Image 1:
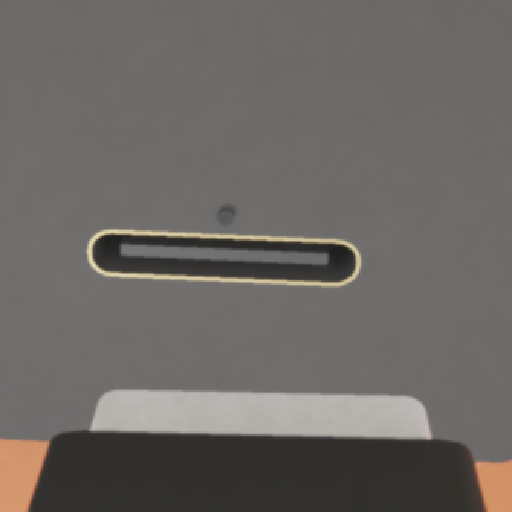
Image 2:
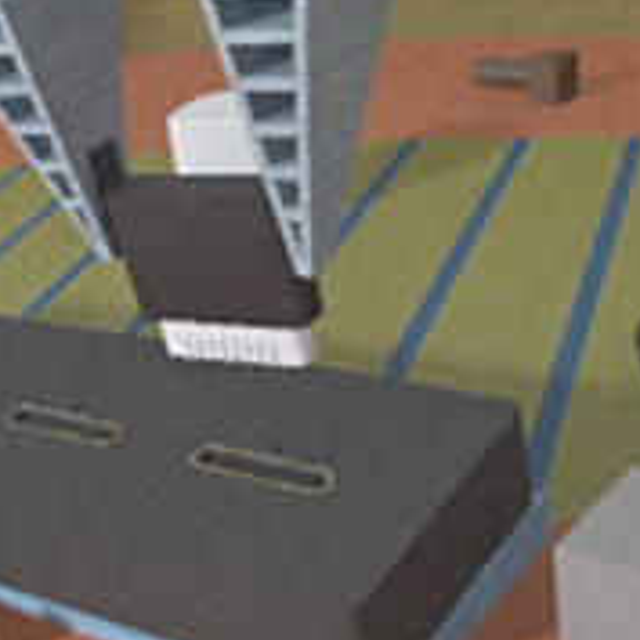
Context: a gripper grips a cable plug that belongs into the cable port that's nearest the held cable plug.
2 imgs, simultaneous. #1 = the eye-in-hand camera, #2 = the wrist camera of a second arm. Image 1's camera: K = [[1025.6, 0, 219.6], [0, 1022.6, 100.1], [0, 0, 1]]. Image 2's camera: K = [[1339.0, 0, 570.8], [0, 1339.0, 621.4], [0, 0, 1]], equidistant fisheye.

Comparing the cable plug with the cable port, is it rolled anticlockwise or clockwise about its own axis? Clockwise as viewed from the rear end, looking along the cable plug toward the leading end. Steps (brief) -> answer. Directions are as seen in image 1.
Across its leading end, its midline runs from [100, 409] to [423, 417]
Matched to the cable port, that would run from [100, 402] to [422, 424]
So it's rolled about 3° anticlockwise
=> anticlockwise
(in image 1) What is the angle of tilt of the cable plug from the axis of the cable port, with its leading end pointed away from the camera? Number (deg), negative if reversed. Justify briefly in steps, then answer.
If it were straight, the cable plug would be seen about 39° from end-on
It's seen about 37° from end-on
Its rear end leans 39 - 37 = 2° nearer to the camera, so its leading end points further from the camera
=> 2
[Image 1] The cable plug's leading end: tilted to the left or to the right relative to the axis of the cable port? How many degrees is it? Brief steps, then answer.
Leading end at [260, 413]
10 mm back along its center line: [257, 487]
If it were straight, that would be at [261, 490]
The difference has a component of 4.1 px to the left
At about 11.87 px/mm, that's 4.1 / 11.87 = 0.3 mm
Its rear end leans asin(0.3 / 10) = 2° that way, so its leading end points to the right
=> 2° right
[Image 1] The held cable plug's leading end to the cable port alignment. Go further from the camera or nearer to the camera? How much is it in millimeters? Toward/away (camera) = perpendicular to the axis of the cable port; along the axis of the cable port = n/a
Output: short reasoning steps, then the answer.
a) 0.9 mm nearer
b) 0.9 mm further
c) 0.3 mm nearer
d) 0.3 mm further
Image 1: leading end at [260, 413], cable port at [223, 258]
Image 2: leading end at [241, 353], cable port at [260, 468]
Let g be the gap along the axis, d the offset away from image 1's camera, and s the offset to the right in image 1
s ≈ 4.0 mm
In image 1 it looks 14.2 mm out along the axis: 0.51 g + 0.86 d - 0.03 s = 14.2
In image 2 it looks 20.1 mm out along the axis: 0.83 g - 0.41 d - 0.39 s = 20.1
Solving: g = 26.5 mm, d = 0.9 mm
=> a
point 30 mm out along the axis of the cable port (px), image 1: [216, 427]
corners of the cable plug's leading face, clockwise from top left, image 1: [98, 387], [424, 394], [422, 438], [101, 430]
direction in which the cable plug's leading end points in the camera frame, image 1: [0.06, -0.35, 0.94]
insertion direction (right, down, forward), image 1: [0.03, -0.37, 0.93]
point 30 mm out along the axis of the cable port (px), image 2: [221, 332]
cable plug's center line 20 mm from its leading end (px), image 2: [212, 251]
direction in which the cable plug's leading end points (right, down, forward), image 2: [0.12, 0.74, 0.66]
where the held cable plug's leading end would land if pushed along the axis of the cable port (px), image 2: [275, 474]
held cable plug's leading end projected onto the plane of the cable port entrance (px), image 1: [257, 265]
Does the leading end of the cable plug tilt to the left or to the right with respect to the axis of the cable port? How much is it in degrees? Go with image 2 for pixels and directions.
0°
